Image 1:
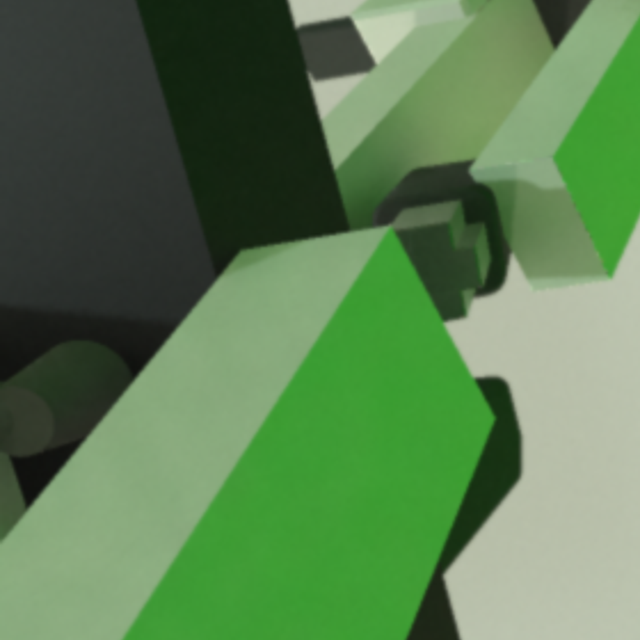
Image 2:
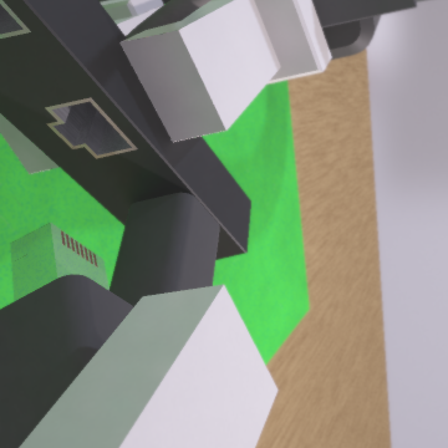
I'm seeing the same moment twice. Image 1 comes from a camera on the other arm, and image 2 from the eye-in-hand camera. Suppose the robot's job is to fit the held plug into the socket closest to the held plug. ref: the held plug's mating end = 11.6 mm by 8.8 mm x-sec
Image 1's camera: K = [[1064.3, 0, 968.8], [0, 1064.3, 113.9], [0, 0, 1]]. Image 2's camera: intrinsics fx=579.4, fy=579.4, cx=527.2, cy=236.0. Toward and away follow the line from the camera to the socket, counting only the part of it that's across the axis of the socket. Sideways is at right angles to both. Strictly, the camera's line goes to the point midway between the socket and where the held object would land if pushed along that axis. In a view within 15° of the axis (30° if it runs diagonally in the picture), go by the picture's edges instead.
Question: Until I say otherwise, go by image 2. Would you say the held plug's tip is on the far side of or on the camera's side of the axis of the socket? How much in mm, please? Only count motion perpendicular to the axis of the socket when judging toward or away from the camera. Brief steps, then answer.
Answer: Image 2: tip at x=59, y=250, socket at x=93, y=129
Image 1: tip at x=426, y=275, socket at x=241, y=308
Let g be the gap along the axis, d the offset away from image 2's camera, and s the offset to the right in image 2
s ≈ 0.8 mm
In image 2 it looks 21.7 mm out along the axis: 0.7 g + 0.71 d = 21.7
In image 1 it looks 6.2 mm across the axis (down is positive): 0.88 d + 0.48 s = 6.2
Solving: g = 24.3 mm, d = 6.6 mm
So: 6.6 mm to the far side
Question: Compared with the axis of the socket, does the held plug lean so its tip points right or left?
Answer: left
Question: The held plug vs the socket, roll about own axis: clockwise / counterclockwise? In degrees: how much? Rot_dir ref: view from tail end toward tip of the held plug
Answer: 4 degrees counterclockwise
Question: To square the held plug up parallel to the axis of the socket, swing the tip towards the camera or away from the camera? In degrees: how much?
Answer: 15 degrees towards
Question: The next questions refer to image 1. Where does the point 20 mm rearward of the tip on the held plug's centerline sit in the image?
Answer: x=444, y=240
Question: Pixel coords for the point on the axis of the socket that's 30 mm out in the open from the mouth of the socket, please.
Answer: x=405, y=225
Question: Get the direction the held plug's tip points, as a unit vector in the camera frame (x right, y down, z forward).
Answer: [0.36, 0.09, -0.93]
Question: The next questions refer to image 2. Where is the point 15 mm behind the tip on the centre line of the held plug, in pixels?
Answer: x=67, y=313
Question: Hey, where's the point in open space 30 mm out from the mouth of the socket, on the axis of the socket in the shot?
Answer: x=51, y=255
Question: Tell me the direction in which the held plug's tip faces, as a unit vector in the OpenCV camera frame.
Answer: [-0.53, -0.65, 0.55]
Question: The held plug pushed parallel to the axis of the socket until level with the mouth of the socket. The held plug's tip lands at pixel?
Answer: x=91, y=153
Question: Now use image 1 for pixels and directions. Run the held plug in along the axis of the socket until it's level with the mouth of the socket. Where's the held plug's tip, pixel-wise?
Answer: x=301, y=354
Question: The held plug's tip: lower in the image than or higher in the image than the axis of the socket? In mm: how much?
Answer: 6.3 mm lower
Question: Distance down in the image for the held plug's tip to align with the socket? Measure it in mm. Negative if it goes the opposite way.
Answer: -6.3
